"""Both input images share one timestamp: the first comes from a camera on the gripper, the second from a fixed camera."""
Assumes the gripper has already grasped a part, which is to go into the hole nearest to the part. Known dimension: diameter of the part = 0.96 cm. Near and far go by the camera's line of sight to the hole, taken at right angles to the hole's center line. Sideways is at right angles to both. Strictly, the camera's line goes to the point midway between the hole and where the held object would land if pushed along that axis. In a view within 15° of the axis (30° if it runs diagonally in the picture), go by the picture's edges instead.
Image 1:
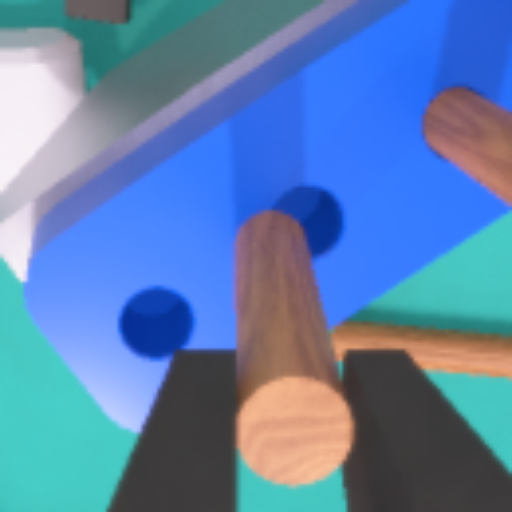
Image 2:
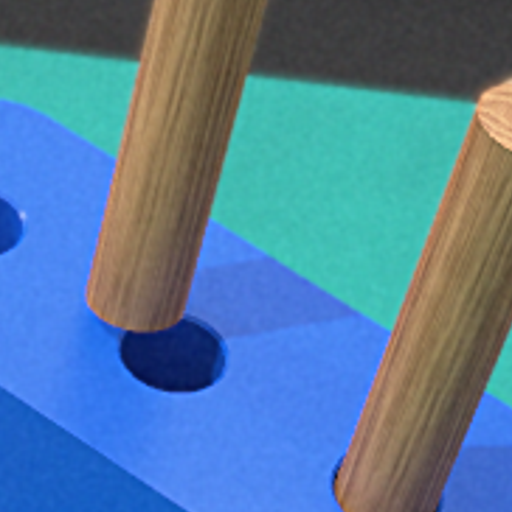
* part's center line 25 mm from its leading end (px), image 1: (277, 299)
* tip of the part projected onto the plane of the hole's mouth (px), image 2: (131, 315)

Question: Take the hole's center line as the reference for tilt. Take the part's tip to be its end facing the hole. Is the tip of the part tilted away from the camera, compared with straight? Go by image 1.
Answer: Yes
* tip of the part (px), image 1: (270, 245)
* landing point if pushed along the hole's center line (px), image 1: (268, 241)
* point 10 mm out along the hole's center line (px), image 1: (321, 244)
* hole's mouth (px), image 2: (173, 351)
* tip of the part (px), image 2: (135, 300)
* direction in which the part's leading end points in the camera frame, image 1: [-0.01, -0.40, 0.92]

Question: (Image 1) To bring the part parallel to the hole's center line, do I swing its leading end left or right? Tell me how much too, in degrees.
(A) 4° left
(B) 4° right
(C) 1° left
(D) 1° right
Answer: A
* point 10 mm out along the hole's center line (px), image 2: (195, 276)
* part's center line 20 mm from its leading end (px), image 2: (178, 127)
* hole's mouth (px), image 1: (307, 223)

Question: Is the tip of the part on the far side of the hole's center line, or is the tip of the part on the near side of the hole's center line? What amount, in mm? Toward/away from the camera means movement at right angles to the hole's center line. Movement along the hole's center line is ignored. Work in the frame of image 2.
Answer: 3 mm to the far side
